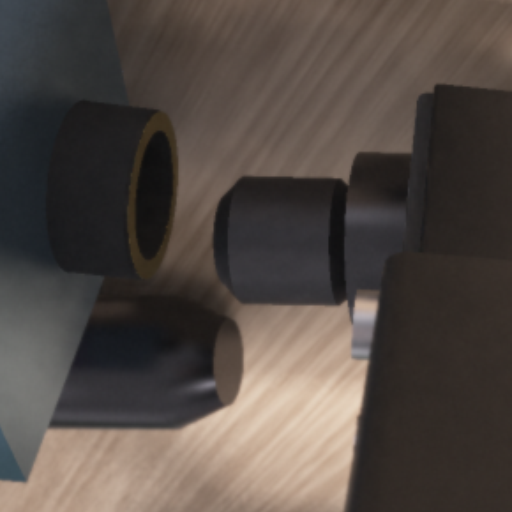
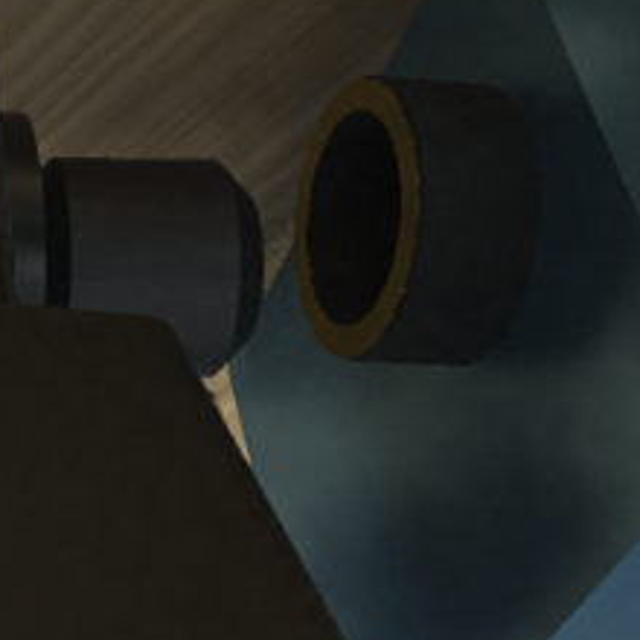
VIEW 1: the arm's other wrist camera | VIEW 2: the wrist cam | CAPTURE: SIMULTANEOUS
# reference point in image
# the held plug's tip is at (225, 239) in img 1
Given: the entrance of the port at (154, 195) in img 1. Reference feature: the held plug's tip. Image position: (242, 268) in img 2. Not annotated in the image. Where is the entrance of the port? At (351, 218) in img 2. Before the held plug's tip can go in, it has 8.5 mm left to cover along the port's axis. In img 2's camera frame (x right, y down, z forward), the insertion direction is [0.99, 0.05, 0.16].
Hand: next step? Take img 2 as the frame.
Tilt the held plug's rear end 3° toward the top of the picture and 6° to the near side, pivoting on its tip. Move the held plug 3.6 mm toward the top of the picture and 3.4 mm to the far side. Then slide it straight in.
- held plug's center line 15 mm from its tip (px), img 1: (369, 242)
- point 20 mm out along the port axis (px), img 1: (343, 217)
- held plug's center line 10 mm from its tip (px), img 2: (82, 267)
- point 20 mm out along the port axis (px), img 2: (51, 199)
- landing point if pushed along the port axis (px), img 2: (370, 276)
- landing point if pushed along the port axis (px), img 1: (142, 230)

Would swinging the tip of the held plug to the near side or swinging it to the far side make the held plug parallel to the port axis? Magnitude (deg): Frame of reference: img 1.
near side, 4°

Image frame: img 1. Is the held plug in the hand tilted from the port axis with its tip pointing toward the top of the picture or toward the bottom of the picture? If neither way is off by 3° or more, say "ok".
down
